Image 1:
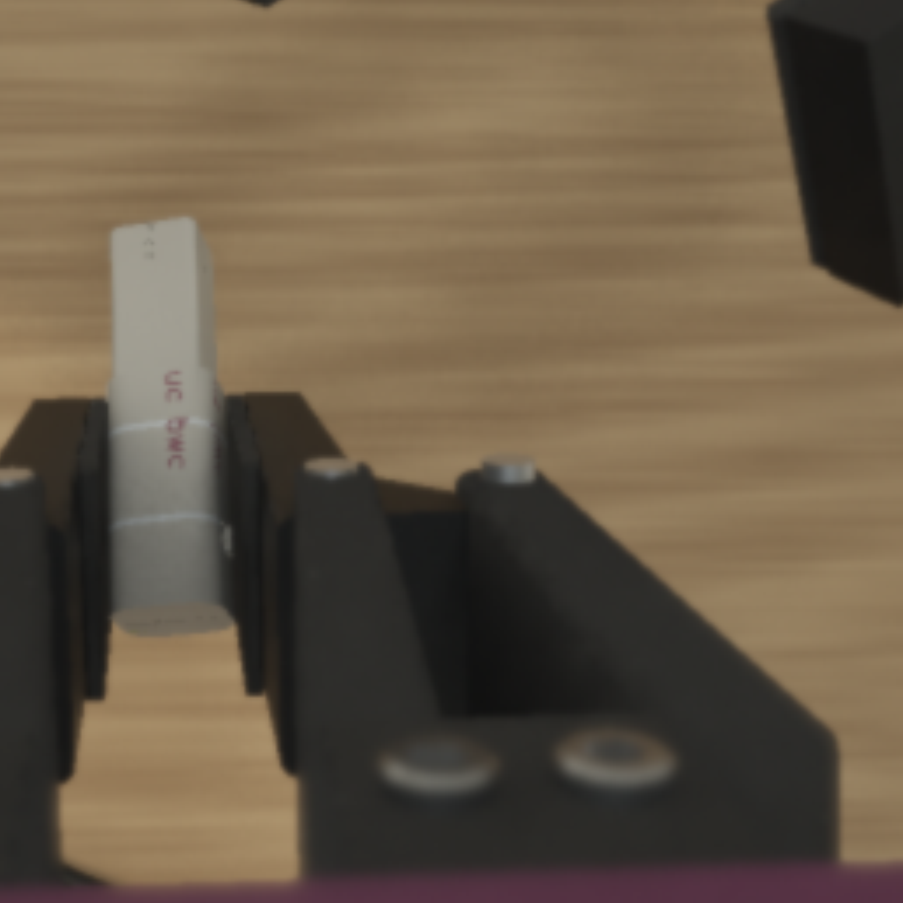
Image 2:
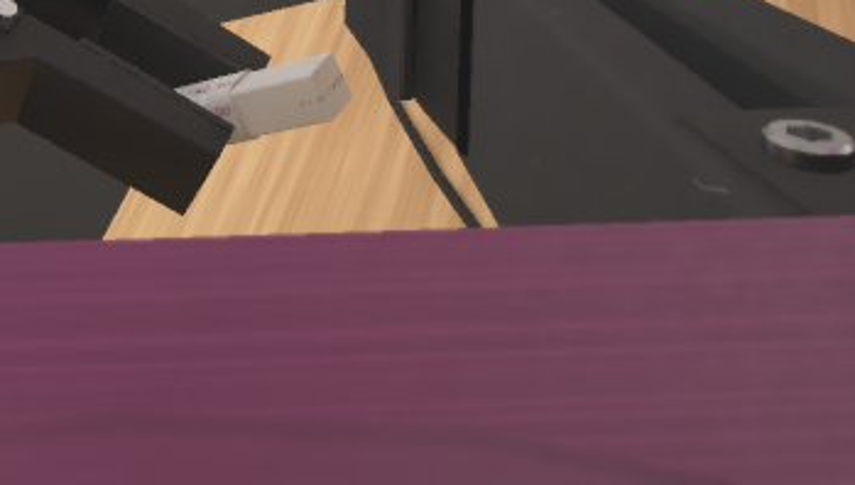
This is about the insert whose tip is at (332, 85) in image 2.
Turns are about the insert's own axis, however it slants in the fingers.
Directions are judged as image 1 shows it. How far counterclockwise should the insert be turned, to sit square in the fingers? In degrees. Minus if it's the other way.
-14

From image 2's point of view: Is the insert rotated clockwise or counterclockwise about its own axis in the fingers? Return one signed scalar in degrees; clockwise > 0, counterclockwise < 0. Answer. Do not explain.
+14

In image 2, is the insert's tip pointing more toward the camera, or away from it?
toward

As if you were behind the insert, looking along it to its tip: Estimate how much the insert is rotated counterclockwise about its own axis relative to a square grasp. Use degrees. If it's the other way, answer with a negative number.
+14
